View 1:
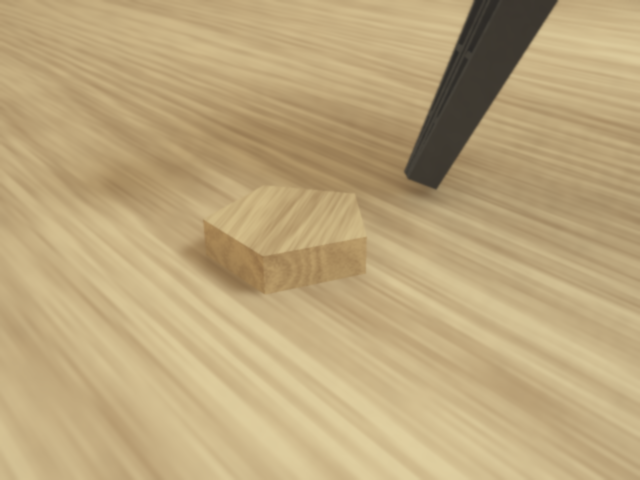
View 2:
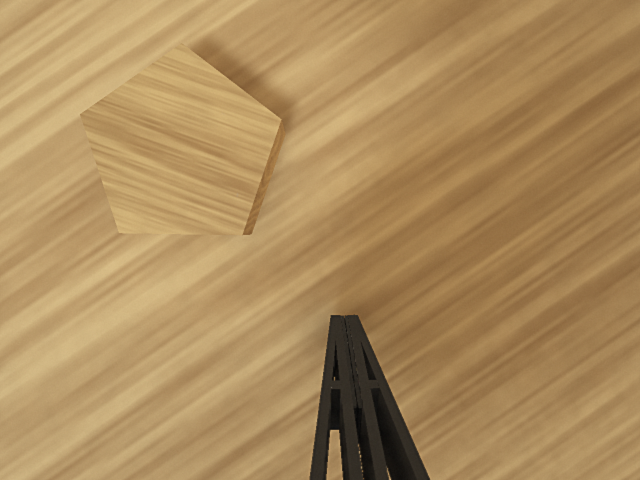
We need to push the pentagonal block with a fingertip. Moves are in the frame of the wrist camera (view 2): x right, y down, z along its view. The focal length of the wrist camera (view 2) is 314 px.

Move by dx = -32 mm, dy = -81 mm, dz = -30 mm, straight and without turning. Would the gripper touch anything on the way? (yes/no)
no

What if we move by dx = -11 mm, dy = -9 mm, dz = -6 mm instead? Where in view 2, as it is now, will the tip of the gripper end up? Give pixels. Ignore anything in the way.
(310, 309)
